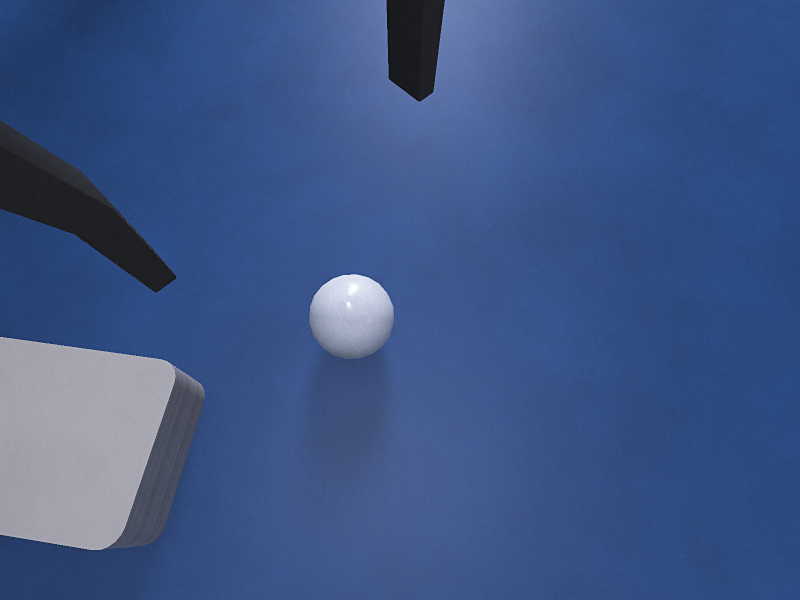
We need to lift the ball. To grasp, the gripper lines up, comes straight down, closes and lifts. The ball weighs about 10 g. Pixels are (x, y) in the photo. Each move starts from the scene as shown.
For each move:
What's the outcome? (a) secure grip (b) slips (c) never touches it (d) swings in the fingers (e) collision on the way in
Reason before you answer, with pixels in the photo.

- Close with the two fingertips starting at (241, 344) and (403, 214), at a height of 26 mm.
Way in: clear.
The fingers overlap it by 4 mm from their tips.
They meet a corner or a slope.
That's too steep for friction to hold.
Answer: b

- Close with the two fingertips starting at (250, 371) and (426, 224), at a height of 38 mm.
Way in: clear.
Between the pads: nothing. They close 6 mm short of it.
Answer: c
